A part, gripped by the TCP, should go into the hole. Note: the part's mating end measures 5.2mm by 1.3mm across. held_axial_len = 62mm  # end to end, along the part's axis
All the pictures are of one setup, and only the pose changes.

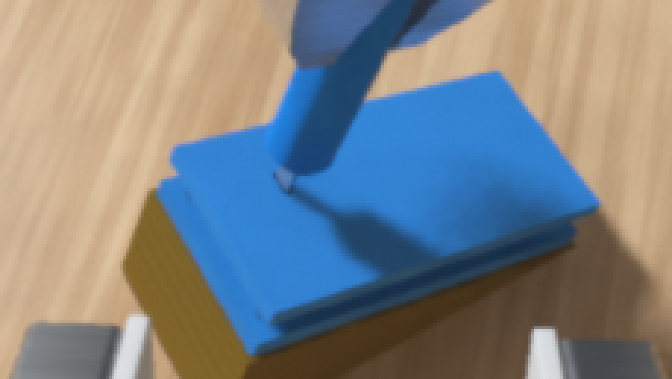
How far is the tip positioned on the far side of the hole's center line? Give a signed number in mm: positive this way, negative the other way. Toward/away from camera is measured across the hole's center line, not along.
0.0

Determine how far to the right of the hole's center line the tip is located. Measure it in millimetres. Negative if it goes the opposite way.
0.0

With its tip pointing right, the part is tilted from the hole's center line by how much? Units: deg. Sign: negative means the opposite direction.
0
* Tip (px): (282, 183)
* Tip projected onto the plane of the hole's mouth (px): (282, 183)

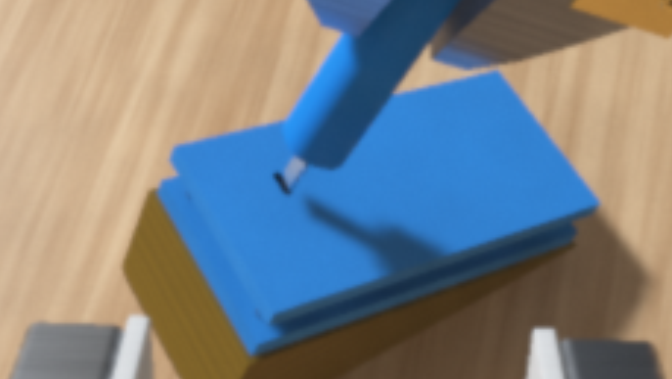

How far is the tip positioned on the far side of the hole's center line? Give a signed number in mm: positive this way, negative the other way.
-1.5

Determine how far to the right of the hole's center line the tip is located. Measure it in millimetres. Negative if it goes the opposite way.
0.8

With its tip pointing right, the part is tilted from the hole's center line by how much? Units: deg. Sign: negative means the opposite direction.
-7
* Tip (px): (288, 180)
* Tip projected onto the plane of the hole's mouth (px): (283, 190)

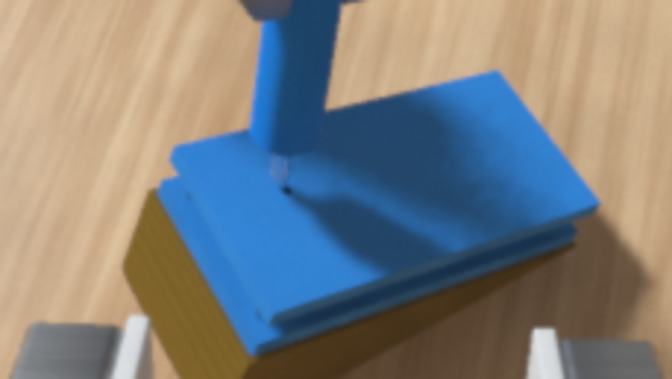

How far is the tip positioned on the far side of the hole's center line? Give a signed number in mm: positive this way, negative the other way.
-1.1

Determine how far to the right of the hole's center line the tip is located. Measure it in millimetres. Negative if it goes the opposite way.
-1.0

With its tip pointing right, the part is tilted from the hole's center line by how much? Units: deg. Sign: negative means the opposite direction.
14
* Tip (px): (278, 181)
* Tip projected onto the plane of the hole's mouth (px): (276, 185)

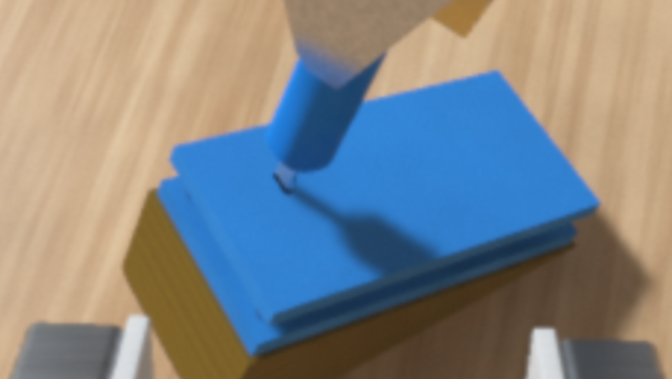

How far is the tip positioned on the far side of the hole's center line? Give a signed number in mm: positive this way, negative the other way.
0.1

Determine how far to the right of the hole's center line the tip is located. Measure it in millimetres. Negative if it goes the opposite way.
-0.1

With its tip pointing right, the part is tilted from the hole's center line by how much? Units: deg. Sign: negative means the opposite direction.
0
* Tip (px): (283, 179)
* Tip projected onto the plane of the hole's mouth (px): (282, 183)

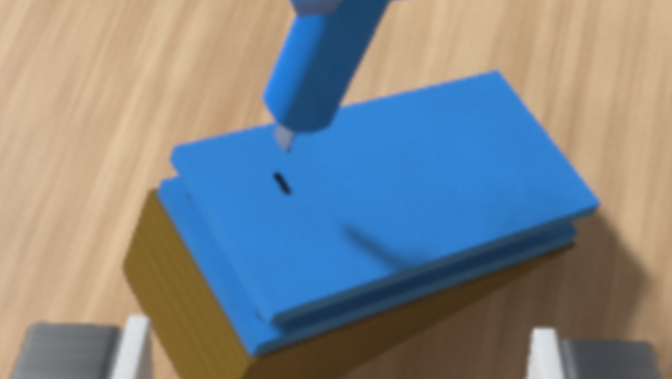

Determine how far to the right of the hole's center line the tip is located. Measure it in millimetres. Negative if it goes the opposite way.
-3.4

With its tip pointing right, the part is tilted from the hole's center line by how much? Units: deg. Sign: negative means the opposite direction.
0
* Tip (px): (281, 143)
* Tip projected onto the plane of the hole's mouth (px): (265, 179)
